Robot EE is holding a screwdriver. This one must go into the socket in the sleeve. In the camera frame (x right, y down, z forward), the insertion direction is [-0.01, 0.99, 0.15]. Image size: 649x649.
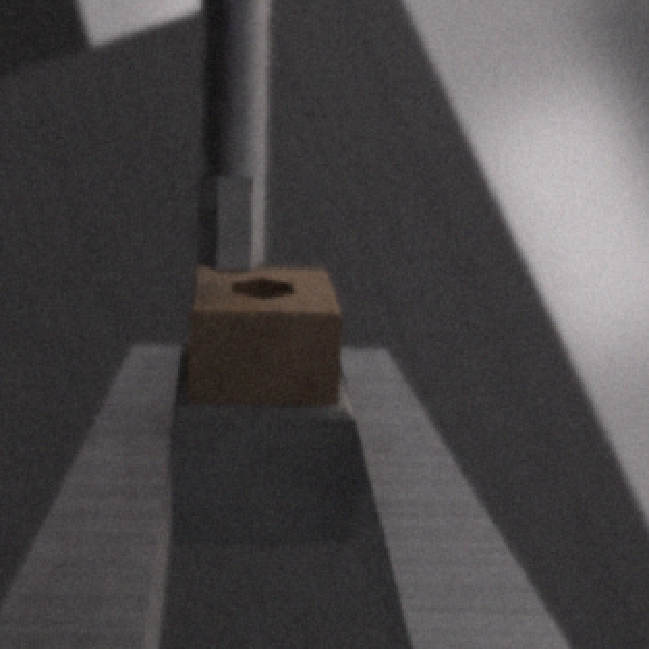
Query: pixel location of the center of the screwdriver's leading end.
[230, 266]

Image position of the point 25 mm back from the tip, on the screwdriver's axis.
[234, 28]

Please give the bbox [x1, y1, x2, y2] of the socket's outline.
[232, 278, 294, 298]

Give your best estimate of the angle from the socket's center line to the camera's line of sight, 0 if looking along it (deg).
73 degrees

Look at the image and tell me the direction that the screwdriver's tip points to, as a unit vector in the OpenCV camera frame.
[-0.01, 0.99, 0.11]

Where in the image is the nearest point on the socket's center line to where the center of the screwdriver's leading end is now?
[263, 267]

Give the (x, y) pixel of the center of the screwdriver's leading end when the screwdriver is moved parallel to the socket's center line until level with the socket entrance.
[230, 286]

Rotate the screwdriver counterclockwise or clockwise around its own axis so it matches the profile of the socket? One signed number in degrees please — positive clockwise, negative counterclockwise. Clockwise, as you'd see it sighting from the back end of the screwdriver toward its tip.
-24

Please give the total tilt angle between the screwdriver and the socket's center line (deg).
2 degrees
